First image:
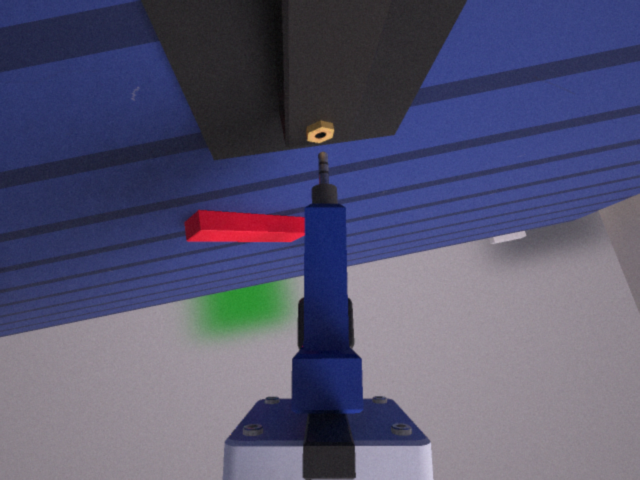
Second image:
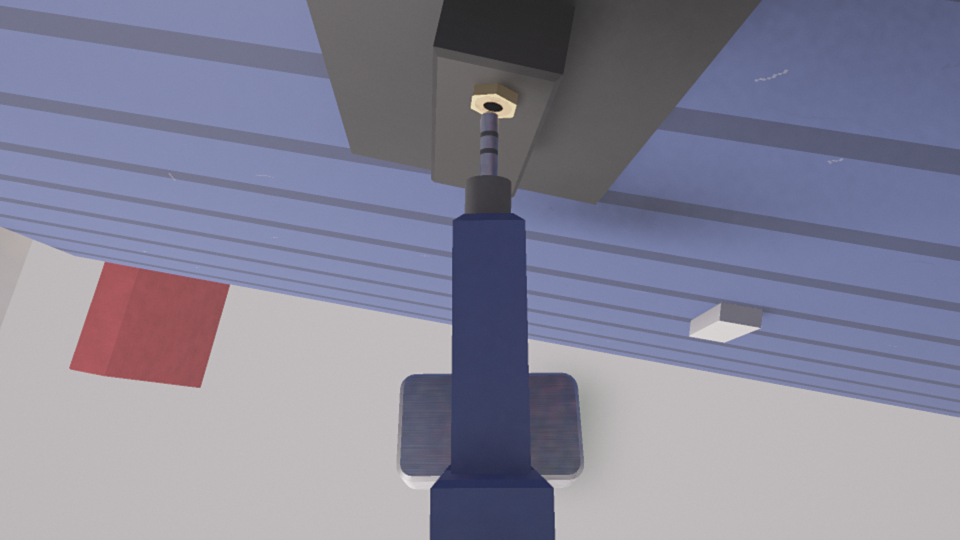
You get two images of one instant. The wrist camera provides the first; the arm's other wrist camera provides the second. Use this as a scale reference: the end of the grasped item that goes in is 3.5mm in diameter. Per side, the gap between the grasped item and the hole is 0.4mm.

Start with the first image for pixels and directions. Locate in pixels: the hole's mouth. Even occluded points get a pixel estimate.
(320, 135)
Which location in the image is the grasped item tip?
(322, 153)
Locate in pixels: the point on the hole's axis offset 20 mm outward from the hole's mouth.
(332, 188)
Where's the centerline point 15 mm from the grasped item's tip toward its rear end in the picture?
(324, 191)
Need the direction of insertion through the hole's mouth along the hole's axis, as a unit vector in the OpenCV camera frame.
[-0.20, -0.95, 0.22]
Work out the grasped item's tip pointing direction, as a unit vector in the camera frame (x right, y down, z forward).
[-0.03, -0.96, 0.29]
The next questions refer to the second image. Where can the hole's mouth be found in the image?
(493, 106)
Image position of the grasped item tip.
(489, 113)
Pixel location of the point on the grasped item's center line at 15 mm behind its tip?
(488, 187)
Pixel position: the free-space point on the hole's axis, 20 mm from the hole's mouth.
(474, 197)
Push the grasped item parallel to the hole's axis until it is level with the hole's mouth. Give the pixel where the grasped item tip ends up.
(493, 93)
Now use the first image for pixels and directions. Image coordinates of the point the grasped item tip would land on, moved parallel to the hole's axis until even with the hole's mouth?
(320, 142)
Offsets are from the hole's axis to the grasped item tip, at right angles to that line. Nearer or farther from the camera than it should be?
farther
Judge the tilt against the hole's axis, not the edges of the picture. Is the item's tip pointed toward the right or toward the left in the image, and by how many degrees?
Toward the right, 9.0°
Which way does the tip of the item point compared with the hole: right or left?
Right
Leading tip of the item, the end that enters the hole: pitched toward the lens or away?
Away
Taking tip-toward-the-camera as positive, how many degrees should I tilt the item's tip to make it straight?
4.8 degrees
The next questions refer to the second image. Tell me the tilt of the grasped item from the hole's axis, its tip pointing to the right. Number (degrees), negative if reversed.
-9.8
